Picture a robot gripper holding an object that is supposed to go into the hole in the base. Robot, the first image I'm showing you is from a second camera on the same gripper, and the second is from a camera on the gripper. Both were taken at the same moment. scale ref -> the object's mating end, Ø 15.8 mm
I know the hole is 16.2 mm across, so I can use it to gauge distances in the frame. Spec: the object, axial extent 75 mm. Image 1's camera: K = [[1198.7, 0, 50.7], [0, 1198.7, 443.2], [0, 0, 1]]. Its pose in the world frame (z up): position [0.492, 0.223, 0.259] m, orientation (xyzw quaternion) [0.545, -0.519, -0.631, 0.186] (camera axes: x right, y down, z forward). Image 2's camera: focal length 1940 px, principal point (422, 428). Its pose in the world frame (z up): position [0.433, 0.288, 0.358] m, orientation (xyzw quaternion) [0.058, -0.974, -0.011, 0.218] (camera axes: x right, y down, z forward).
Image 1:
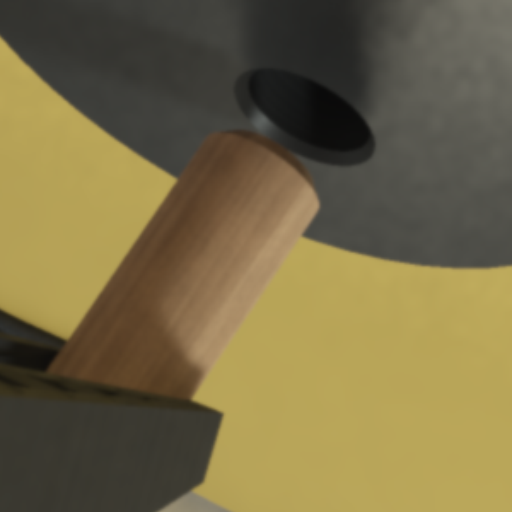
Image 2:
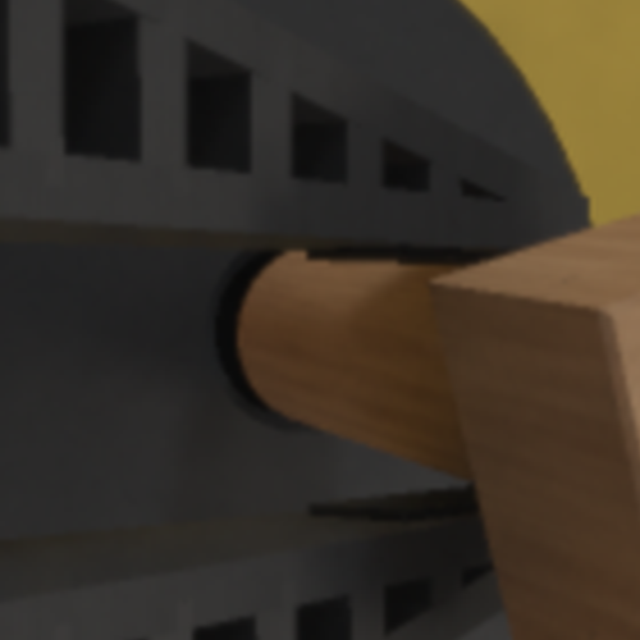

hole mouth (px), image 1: (303, 119)
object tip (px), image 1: (270, 161)
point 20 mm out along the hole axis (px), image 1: (224, 258)
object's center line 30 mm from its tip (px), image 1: (129, 369)
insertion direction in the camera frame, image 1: [0.49, -0.86, 0.13]
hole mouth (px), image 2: (302, 331)
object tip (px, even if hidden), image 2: (315, 331)
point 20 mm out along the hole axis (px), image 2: (391, 331)
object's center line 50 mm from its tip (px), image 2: (601, 401)
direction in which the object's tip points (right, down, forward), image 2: [-0.42, -0.14, 0.90]
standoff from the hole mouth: 7 mm
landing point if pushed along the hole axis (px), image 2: (285, 331)
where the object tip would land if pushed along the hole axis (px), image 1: (299, 110)
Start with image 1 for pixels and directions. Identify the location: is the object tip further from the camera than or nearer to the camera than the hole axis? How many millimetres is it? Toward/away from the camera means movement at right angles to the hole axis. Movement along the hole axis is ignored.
nearer, 1 mm
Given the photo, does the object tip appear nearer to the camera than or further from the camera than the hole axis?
nearer
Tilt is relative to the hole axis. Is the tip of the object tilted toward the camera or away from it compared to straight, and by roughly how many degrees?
Toward the camera, 3°
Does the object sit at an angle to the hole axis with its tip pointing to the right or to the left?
right
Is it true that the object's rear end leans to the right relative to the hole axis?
no
